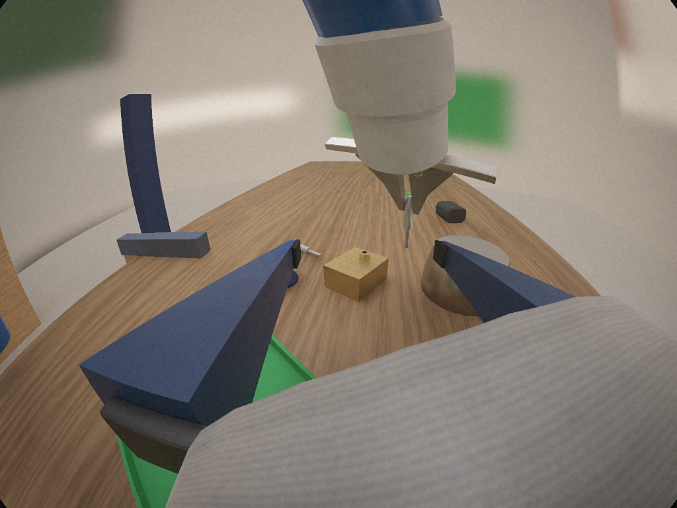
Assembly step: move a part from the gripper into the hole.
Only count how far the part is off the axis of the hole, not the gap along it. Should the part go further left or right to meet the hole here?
left
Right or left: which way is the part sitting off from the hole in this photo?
right
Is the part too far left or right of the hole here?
right
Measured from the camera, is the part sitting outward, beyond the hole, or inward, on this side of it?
Inward
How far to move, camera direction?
3.4 mm away from the camera.
